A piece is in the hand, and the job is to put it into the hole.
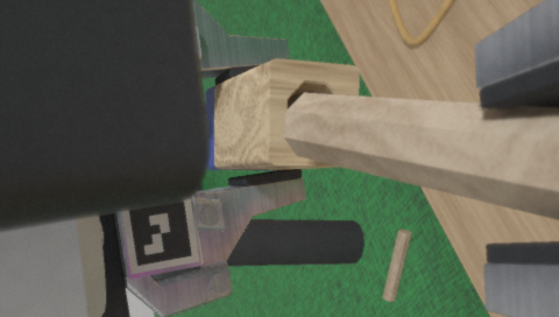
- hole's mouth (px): (315, 114)
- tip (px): (310, 125)
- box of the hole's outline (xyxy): [288, 82, 341, 145]
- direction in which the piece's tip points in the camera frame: [-0.40, -0.26, 0.88]
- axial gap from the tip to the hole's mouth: 7.4 mm
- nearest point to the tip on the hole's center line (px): (337, 109)
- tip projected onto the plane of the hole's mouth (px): (289, 129)

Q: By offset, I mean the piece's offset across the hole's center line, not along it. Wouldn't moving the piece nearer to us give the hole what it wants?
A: No

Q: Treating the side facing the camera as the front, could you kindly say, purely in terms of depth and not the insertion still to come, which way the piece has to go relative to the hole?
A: Toward the back

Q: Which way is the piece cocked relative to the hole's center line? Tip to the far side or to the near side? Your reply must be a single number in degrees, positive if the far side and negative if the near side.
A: -0.9

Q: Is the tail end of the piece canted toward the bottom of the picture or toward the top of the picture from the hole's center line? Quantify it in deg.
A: down, 10.8°
